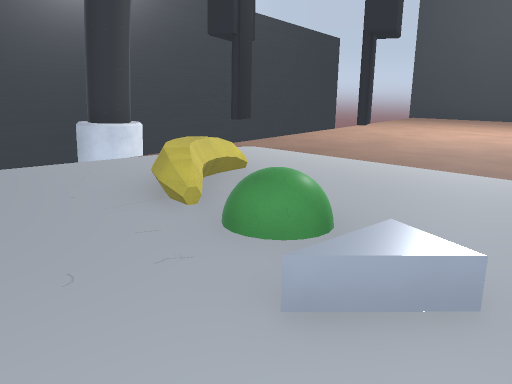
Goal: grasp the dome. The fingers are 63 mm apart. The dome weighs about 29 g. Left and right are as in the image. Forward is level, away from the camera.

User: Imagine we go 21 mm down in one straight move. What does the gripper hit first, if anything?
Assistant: Nothing
